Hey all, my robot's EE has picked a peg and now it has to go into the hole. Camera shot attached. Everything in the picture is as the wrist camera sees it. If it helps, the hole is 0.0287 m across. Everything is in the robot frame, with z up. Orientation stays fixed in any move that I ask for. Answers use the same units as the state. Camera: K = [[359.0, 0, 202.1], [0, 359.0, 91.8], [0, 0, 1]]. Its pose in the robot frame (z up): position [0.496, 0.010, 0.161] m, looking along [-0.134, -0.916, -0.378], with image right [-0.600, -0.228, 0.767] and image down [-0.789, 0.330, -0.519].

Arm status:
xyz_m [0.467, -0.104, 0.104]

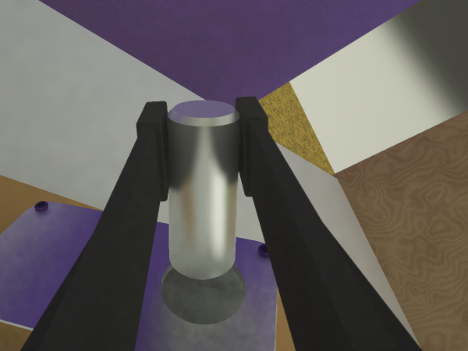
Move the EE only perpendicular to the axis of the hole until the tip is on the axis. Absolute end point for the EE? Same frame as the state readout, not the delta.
[0.465, -0.095, 0.106]
